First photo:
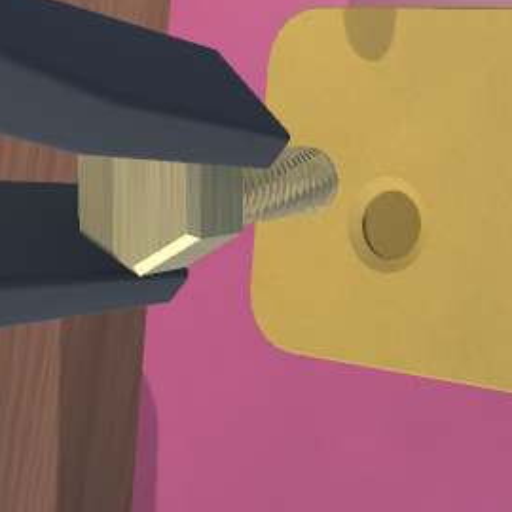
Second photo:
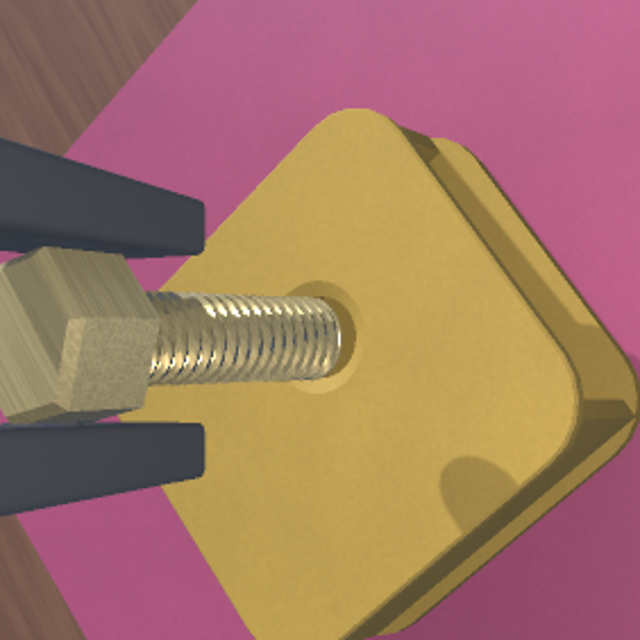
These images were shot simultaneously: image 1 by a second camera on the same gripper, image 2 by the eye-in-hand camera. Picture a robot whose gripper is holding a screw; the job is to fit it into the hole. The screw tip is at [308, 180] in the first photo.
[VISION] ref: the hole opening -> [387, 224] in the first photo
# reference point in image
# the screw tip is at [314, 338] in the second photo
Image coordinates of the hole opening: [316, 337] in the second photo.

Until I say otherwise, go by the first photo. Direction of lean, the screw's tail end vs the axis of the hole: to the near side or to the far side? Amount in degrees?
9° to the near side

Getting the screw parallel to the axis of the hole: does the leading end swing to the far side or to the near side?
Near side

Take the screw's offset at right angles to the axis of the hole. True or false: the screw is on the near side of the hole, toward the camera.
False

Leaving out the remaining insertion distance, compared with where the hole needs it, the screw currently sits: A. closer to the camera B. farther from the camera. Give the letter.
B

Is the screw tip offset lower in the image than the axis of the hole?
No

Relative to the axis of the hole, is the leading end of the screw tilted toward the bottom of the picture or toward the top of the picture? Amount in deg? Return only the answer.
5° up
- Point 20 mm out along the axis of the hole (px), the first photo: [299, 223]
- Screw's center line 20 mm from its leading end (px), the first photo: [224, 187]
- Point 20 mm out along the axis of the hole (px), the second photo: [210, 329]
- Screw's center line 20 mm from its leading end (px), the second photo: [171, 338]
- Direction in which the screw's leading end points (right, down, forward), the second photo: [0.54, -0.04, 0.84]
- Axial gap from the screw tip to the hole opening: 11.7 mm
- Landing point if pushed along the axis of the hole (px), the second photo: [370, 342]
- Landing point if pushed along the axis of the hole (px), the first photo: [358, 184]
